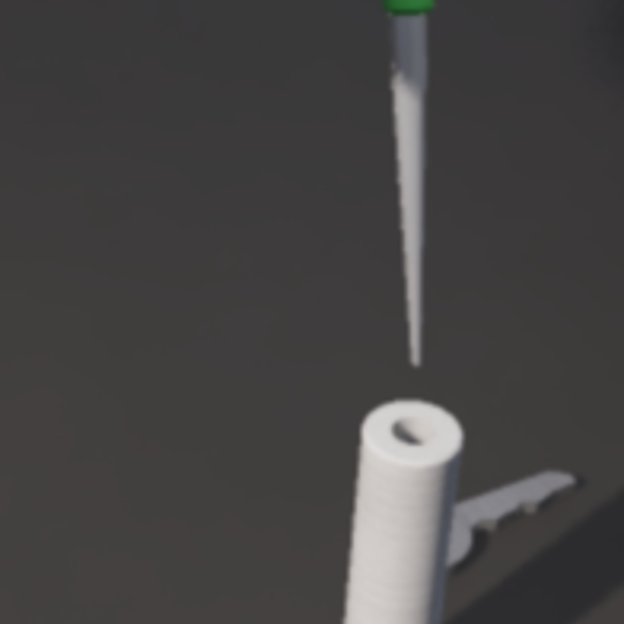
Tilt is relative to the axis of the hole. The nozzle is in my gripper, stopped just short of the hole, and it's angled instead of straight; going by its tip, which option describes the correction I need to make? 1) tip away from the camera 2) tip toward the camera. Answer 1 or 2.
1

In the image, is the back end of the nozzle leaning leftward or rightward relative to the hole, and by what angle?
Leftward, 7°
